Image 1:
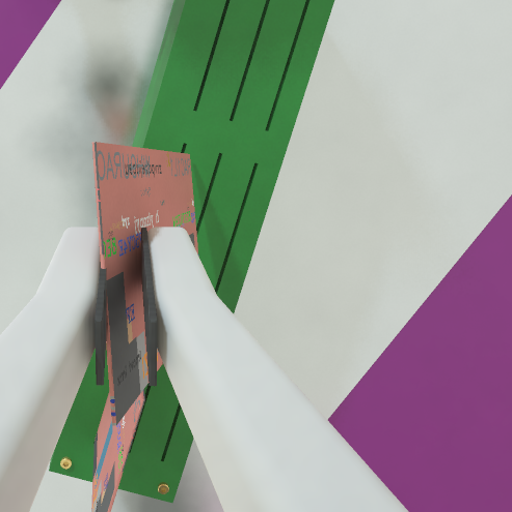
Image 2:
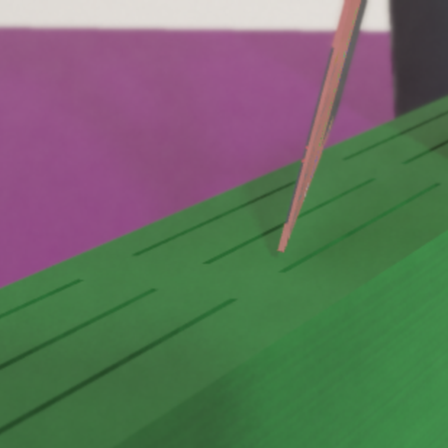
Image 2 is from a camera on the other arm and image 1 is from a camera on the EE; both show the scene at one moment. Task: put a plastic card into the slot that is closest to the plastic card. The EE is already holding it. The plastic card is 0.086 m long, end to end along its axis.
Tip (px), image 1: (195, 230)
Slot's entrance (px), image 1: (199, 224)
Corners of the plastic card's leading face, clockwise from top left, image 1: (187, 158), (190, 157), (203, 305), (200, 305)
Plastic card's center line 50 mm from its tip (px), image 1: (155, 252)
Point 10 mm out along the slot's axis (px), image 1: (204, 232)
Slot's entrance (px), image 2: (299, 216)
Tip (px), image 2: (310, 174)
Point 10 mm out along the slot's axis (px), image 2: (293, 157)
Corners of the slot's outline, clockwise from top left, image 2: (206, 261), (368, 179), (374, 180), (212, 262)
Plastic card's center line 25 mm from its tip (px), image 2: (348, 34)
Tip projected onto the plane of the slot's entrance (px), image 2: (314, 216)
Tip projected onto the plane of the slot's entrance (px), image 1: (192, 225)
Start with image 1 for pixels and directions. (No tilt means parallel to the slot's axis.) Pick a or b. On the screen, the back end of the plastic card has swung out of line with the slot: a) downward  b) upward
b
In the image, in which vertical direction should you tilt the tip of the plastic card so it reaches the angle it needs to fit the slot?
Up
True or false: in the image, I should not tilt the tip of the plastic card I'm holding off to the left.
False
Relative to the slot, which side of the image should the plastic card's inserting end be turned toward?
Left
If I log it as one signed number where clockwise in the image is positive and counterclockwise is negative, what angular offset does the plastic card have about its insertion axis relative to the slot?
-22°
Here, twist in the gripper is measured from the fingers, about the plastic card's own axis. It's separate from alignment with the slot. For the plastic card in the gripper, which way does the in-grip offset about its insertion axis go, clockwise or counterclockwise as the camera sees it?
counterclockwise
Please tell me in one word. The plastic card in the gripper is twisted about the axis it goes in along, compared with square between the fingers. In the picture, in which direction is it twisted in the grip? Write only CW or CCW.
CCW
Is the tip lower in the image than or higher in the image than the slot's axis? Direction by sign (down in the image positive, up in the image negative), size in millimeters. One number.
0.3
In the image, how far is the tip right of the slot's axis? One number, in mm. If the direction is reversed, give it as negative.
-2.6
